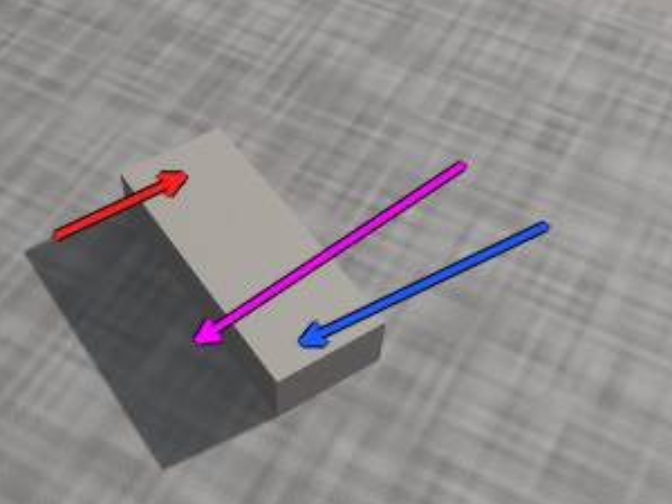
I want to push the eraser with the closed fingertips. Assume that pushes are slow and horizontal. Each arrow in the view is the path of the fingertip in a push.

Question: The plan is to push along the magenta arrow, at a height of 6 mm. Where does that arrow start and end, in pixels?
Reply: From (461, 165) to (198, 339)

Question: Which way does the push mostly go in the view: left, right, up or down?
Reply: left

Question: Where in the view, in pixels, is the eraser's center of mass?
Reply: (246, 263)

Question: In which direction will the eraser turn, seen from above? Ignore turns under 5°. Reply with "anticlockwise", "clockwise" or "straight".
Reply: clockwise
